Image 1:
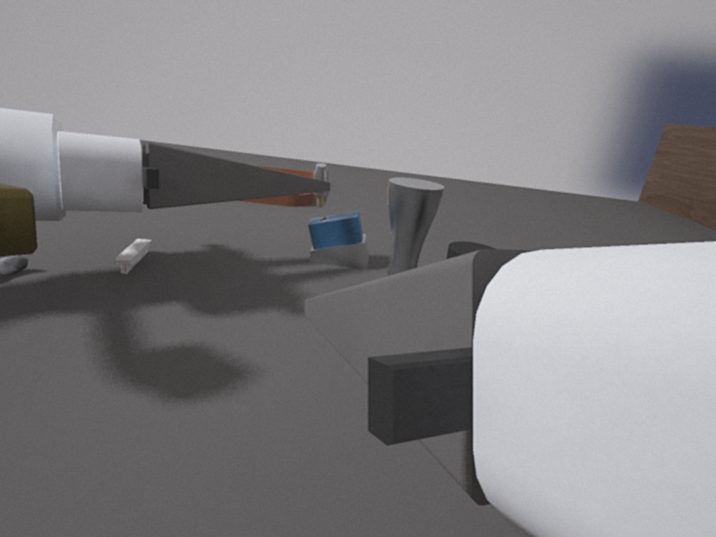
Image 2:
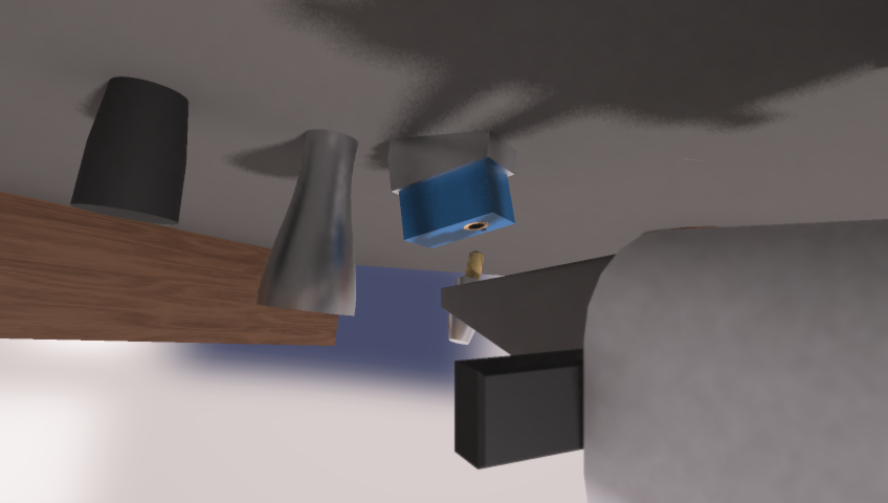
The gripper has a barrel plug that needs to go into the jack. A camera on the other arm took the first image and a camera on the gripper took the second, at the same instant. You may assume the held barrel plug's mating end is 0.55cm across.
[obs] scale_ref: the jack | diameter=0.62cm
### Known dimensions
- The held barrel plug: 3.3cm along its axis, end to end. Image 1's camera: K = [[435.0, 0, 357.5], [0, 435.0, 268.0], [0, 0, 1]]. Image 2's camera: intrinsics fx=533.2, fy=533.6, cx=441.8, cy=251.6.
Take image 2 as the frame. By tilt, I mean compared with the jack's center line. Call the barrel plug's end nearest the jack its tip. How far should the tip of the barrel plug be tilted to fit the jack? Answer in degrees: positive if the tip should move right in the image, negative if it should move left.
-19°
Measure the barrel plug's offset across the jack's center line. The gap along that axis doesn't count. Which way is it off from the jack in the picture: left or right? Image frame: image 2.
Left
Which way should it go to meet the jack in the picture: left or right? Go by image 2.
Right
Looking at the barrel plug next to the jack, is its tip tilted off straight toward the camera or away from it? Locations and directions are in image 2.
Its tip is tilted off away from the camera.
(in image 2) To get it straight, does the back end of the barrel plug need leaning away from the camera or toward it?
Away from the camera
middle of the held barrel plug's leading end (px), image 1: (320, 206)
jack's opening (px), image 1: (323, 219)
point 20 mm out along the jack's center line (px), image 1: (318, 193)
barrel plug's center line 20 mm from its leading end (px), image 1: (320, 181)
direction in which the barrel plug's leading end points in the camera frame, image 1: [-0.07, 0.82, 0.56]
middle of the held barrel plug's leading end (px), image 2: (477, 252)
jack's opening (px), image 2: (476, 226)
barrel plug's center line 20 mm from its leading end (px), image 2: (466, 306)
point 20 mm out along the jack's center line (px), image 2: (483, 278)
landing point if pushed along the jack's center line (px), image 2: (473, 224)
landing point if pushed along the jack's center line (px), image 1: (323, 220)
